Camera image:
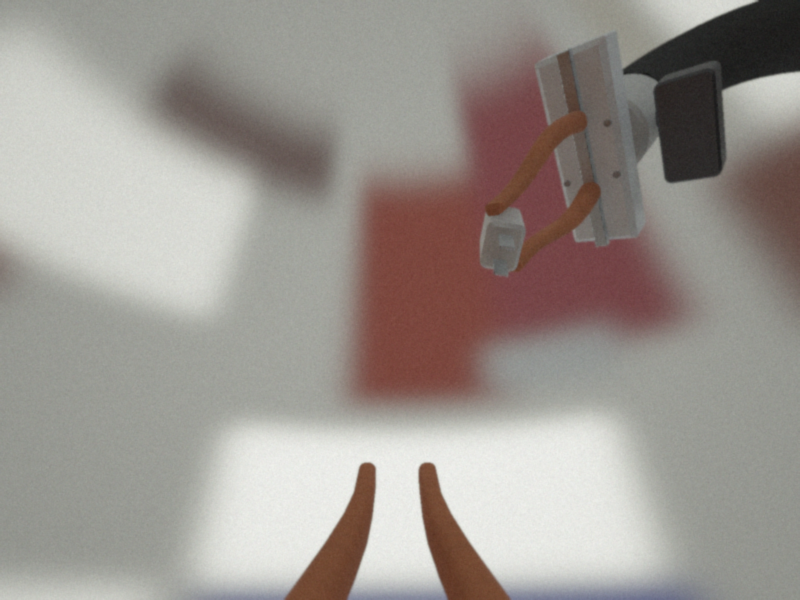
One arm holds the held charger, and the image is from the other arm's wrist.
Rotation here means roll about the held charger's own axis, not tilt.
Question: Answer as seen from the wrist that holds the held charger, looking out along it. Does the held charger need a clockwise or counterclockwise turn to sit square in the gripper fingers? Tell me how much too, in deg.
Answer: clockwise, 27.2 degrees

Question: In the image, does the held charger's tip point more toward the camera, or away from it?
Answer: toward
